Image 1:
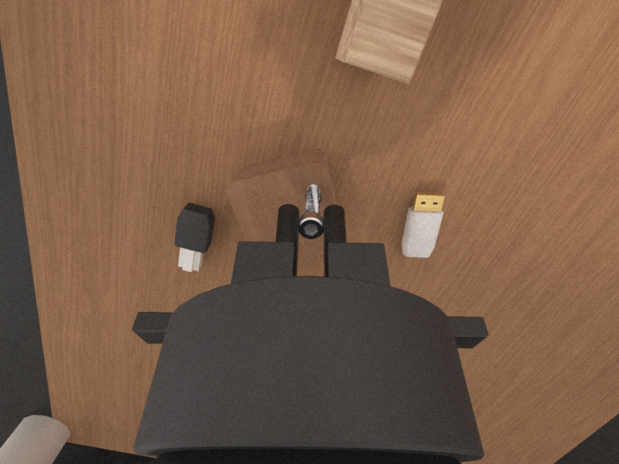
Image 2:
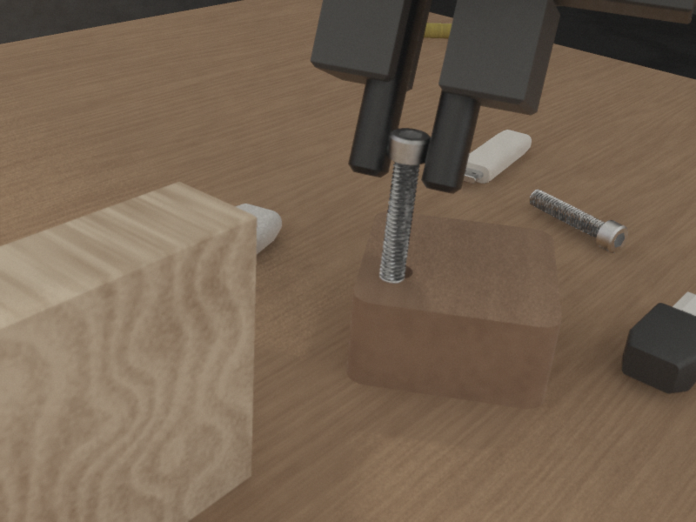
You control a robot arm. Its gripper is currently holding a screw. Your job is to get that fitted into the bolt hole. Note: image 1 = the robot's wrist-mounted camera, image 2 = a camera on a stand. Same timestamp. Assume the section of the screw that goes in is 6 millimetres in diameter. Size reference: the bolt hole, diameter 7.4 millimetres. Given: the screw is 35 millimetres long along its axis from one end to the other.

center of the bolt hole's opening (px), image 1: (313,198)
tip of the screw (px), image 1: (313,190)
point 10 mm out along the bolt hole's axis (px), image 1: (313,207)
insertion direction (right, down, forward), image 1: [0.02, -0.49, 0.87]
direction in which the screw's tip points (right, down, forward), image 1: [0.04, -0.51, 0.86]
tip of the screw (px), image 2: (391,277)
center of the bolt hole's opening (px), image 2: (397,271)
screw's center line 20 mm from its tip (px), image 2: (402,199)
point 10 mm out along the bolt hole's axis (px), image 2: (401,233)
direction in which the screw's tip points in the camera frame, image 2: [-0.09, 0.88, 0.46]
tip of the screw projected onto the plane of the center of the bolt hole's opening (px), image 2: (391,278)
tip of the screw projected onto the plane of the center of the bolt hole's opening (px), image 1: (313,189)

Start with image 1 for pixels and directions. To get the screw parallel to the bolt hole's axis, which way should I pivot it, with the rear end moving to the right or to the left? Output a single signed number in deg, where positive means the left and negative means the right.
-1

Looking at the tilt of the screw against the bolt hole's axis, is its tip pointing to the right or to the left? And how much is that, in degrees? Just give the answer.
1 degree right

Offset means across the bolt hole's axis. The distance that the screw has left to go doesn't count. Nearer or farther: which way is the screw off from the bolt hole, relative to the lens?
Nearer

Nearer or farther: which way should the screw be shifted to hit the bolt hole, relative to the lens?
Farther

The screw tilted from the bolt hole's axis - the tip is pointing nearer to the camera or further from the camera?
nearer
